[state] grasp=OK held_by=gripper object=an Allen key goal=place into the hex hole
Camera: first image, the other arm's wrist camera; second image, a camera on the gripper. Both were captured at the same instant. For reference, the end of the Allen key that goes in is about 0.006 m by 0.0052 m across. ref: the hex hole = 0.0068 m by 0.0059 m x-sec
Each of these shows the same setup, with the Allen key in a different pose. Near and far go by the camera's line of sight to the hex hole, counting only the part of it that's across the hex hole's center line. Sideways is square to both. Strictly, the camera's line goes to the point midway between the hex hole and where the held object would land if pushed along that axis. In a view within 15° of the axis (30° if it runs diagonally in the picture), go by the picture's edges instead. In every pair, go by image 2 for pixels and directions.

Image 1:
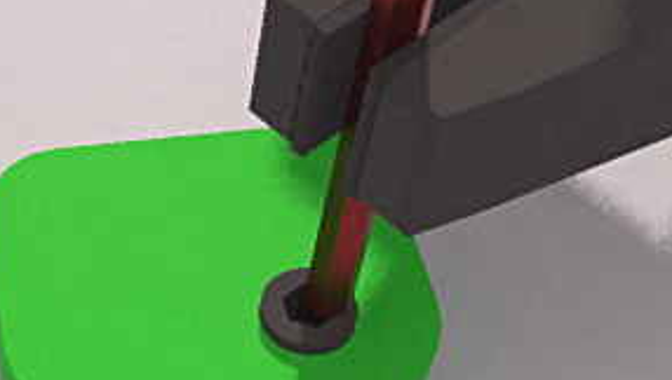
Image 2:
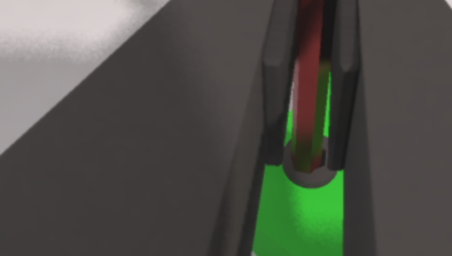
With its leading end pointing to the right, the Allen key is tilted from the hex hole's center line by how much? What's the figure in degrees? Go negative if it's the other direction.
0
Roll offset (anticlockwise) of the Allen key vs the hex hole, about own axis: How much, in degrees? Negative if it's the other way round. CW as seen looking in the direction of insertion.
22
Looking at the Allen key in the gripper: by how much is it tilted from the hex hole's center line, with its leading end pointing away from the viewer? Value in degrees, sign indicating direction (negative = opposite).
-1
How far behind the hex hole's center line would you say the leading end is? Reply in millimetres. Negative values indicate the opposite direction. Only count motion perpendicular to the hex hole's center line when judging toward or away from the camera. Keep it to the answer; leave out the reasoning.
-1.9

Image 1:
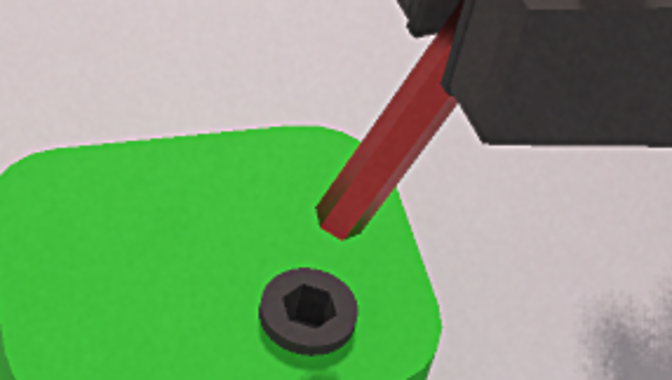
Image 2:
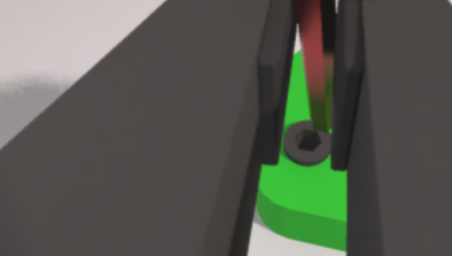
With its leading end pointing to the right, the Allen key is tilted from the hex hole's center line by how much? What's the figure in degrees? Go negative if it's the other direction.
4
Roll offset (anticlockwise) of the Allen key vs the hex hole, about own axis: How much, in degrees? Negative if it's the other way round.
-4
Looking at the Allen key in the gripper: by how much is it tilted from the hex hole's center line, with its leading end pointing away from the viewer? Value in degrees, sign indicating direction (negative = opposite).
16
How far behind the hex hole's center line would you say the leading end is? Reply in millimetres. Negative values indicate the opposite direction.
-2.8

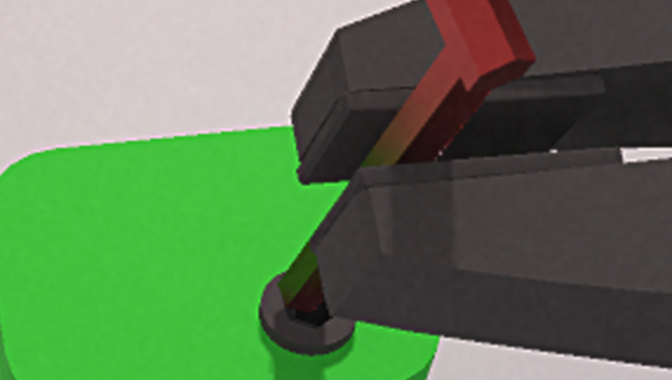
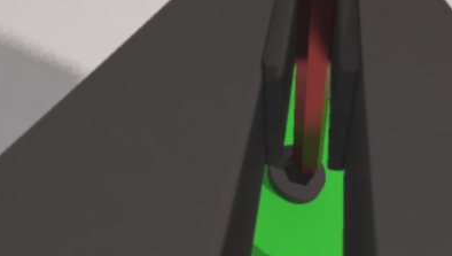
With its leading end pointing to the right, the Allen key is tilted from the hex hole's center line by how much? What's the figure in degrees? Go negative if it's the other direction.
16
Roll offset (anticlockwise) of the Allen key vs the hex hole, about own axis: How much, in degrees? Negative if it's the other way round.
12
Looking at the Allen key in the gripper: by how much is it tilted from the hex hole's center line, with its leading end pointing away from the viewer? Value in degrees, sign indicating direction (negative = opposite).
10
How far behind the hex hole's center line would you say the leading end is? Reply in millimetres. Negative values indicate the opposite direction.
1.4

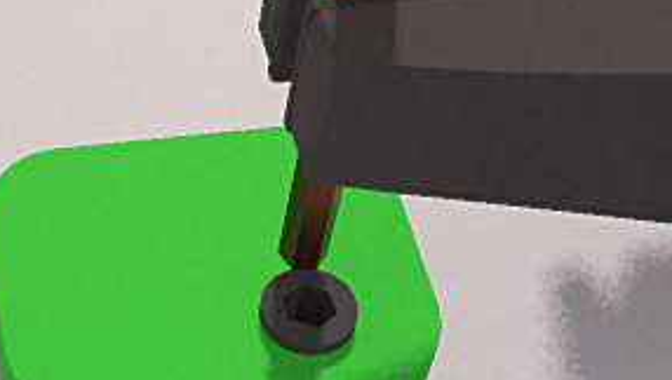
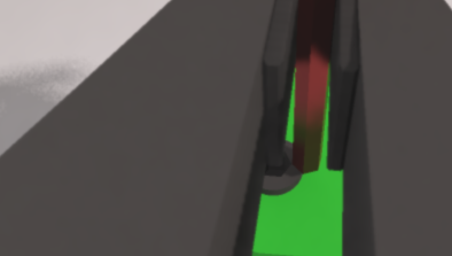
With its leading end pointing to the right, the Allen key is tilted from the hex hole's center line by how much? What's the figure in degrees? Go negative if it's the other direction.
0
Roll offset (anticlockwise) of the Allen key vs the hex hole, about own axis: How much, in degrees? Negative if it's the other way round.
20
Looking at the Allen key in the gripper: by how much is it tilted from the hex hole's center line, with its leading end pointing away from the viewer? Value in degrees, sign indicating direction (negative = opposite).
0
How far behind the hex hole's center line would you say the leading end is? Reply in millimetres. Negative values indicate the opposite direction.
-0.9
